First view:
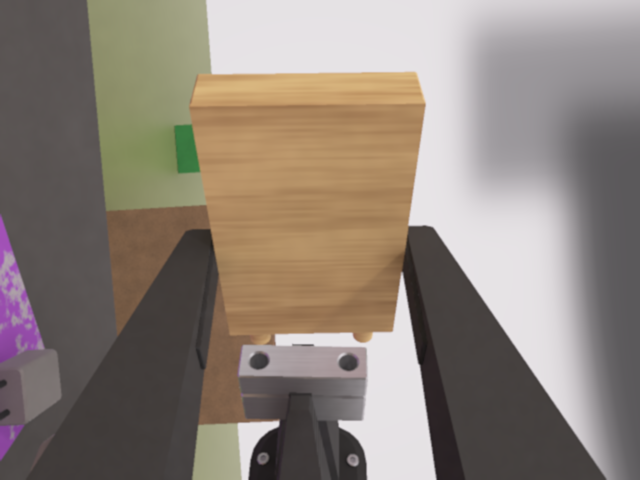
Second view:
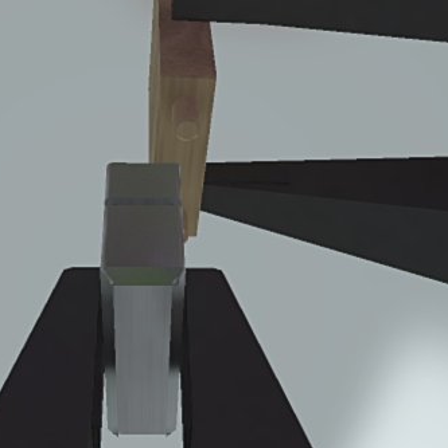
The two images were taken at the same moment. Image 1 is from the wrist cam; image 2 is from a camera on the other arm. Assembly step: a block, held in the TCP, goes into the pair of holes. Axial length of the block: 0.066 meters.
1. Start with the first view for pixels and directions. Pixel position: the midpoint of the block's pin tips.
(311, 337)
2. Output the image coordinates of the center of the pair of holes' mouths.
(303, 361)
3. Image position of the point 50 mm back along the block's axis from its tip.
(309, 169)
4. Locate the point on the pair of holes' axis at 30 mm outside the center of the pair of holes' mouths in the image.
(300, 288)
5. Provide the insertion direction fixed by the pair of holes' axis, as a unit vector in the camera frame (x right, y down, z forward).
[0.00, 0.72, 0.70]
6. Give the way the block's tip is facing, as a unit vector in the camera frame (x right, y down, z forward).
[0.00, 0.72, 0.70]
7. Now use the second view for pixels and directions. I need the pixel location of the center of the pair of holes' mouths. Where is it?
(142, 251)
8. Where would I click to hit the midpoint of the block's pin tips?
(181, 188)
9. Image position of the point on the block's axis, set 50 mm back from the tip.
(174, 53)
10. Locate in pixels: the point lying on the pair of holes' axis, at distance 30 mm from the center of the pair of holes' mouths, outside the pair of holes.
(143, 144)
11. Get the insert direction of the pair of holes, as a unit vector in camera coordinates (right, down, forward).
[0.00, 0.70, -0.71]
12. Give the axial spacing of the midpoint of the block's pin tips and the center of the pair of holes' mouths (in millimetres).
20.2 mm
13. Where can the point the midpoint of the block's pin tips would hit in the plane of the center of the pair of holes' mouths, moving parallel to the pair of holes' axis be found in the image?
(185, 263)
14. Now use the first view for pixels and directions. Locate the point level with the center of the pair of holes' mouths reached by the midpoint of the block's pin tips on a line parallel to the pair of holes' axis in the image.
(312, 383)
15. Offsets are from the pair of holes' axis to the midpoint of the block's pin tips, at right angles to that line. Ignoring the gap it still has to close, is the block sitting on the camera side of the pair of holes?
Yes
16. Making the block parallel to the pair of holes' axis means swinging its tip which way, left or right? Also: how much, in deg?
0 deg
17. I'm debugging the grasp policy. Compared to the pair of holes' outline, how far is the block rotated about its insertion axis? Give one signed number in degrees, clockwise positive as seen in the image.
-3°
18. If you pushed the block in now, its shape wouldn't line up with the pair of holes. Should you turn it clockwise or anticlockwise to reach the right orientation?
Turn it clockwise.
